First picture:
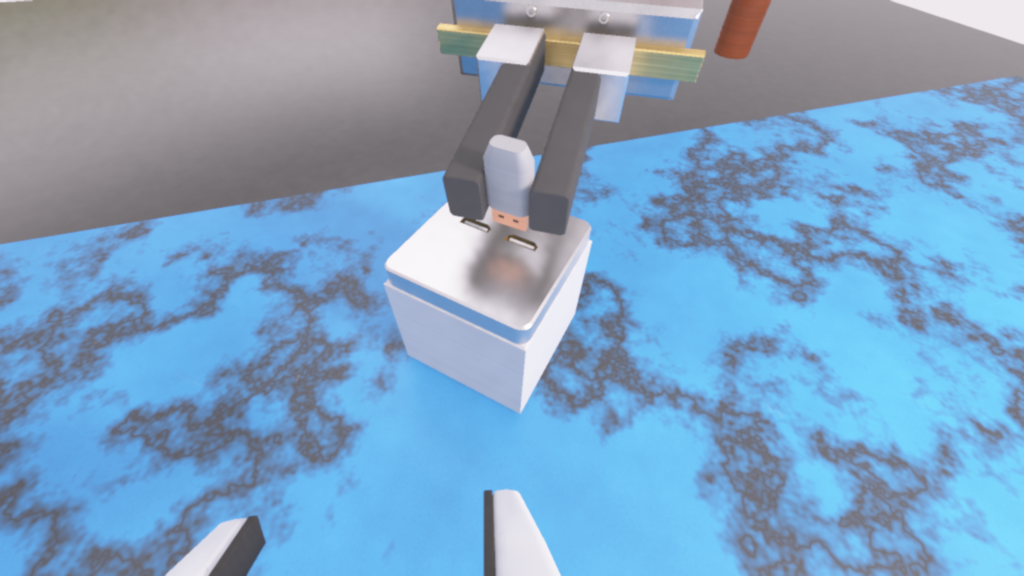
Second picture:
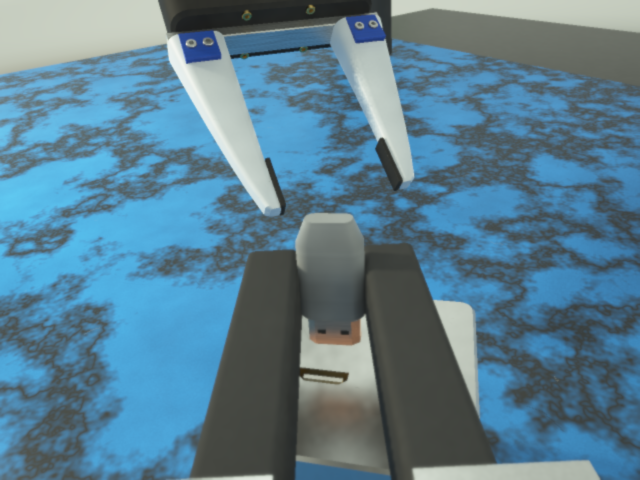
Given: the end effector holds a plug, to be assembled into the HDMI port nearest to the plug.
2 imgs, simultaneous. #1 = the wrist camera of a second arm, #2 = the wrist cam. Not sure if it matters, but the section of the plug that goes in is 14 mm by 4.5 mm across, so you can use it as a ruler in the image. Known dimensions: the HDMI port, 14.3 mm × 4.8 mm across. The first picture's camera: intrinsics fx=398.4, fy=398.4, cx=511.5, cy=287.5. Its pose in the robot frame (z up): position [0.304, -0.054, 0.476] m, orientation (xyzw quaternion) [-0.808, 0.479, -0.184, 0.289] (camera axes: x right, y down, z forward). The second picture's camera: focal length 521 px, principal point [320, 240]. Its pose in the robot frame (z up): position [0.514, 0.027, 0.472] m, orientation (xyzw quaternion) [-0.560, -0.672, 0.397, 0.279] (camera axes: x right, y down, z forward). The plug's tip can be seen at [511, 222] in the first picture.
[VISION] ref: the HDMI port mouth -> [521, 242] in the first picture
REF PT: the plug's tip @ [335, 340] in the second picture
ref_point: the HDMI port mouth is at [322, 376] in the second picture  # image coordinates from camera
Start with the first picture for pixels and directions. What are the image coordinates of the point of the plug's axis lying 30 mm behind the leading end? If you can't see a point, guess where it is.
[508, 159]

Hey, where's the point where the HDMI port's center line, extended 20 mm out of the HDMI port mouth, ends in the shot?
[523, 203]

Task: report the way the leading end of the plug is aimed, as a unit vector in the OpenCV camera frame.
[0.03, 0.55, 0.84]

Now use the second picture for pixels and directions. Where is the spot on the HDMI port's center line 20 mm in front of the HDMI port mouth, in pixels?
[317, 322]

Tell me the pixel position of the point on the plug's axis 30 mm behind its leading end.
[329, 241]

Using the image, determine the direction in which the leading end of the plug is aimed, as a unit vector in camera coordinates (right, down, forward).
[0.06, 0.91, 0.42]

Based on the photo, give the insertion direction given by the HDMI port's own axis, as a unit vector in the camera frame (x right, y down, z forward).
[0.07, 0.85, 0.53]

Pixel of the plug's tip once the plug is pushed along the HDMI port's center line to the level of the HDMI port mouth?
[337, 369]

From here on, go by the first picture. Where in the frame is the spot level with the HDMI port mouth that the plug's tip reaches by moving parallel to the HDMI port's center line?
[510, 243]

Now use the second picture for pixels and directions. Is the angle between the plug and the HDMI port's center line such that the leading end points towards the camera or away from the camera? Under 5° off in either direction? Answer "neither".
towards

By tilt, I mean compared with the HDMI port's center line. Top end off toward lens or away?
away

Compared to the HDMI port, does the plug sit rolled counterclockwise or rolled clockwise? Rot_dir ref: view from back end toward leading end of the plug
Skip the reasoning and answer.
counterclockwise

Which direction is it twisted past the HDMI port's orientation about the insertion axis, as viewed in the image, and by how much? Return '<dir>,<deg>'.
counterclockwise,3

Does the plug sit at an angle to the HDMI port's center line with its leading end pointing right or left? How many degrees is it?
left, 1°

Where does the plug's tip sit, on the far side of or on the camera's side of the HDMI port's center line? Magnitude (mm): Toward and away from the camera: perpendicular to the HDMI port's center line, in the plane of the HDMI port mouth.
far side, 2.0 mm

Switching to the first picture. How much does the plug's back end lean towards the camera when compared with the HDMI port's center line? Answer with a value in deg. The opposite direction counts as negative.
+7

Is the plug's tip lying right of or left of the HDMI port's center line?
left

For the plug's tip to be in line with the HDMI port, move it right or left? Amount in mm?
right, 4.6 mm
